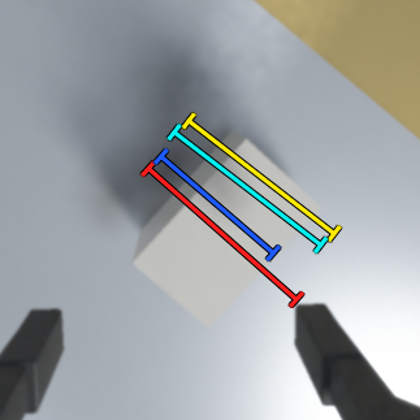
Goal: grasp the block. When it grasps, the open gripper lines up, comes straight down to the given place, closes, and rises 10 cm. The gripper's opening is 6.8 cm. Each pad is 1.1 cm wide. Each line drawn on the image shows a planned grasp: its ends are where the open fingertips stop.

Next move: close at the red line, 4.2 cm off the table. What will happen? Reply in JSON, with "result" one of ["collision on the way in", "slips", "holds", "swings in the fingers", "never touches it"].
{"result": "never touches it"}
